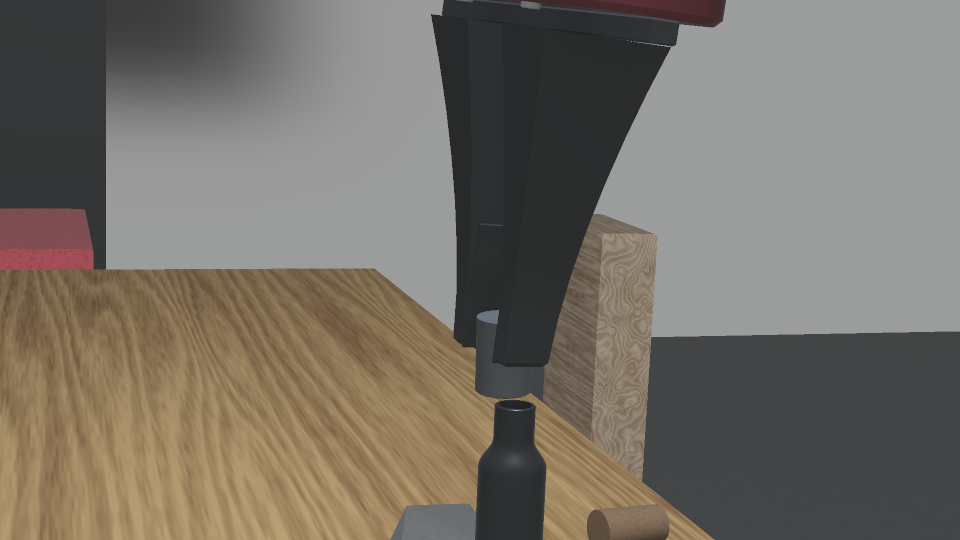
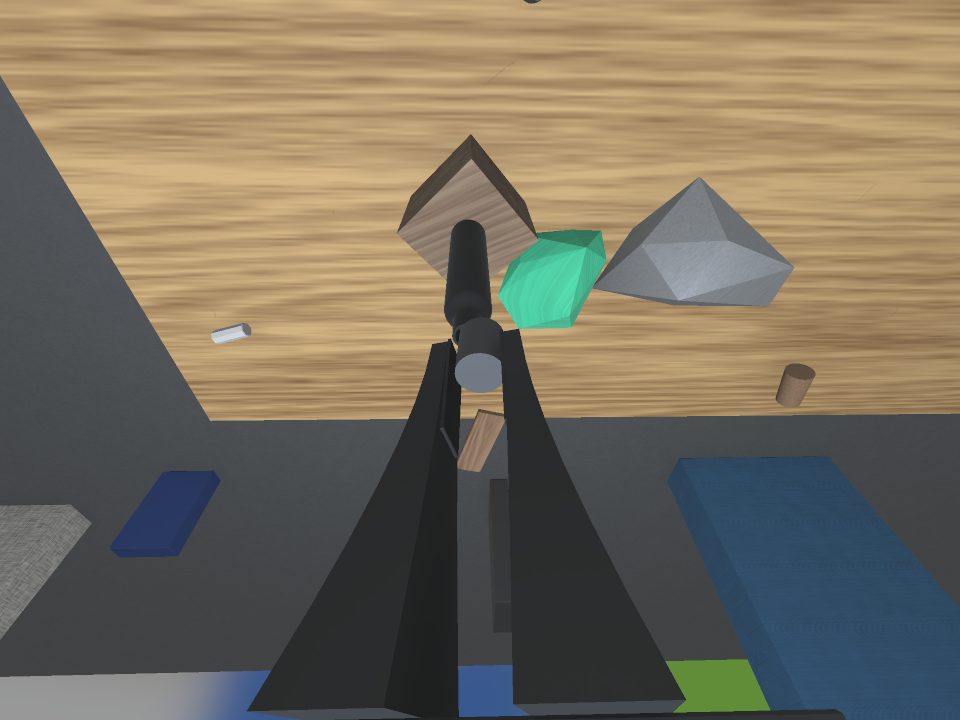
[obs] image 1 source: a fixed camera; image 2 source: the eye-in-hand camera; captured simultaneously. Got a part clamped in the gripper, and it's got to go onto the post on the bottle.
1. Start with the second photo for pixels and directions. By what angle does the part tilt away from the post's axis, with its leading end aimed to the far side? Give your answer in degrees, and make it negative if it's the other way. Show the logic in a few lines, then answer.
Leading end at (481, 336)
20 mm back along its center line: (480, 371)
If it were straight, that would be at (483, 373)
The difference has a component of 1.8 px to the near side
At about 2.47 px/mm, that's 1.8 / 2.47 = 0.7 mm
Its rear end leans asin(0.7 / 20) = 2° that way, so its leading end points to the far side
Final answer: 2
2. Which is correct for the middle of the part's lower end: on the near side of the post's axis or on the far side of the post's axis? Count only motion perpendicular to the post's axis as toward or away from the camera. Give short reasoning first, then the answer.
The second photo: leading end at (481, 336), post at (468, 336)
The first photo: leading end at (503, 390), post at (515, 404)
Let g be the gap along the axis, d the offset away from the second photo's camera, and s the offset to the right in the second photo
s ≈ 4.9 mm
In the second photo it looks -0.1 mm out along the axis: 0.58 g + 0.82 d - 0.02 s = -0.1
In the first photo it looks 3.8 mm out along the axis: 0.97 g + 0.08 d + 0.24 s = 3.8
Solving: g = 2.9 mm, d = -2.0 mm
Final answer: Near side
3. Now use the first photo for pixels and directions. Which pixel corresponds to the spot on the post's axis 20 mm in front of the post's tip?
(518, 333)
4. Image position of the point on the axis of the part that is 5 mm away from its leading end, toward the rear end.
(503, 373)
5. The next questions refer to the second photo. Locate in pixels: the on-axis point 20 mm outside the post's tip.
(467, 373)
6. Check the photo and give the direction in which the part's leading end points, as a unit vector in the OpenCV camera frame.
[0.03, -0.60, 0.80]
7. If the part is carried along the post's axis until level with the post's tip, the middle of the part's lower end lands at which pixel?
(481, 331)
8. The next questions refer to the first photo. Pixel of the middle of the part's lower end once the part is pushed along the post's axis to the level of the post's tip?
(502, 400)
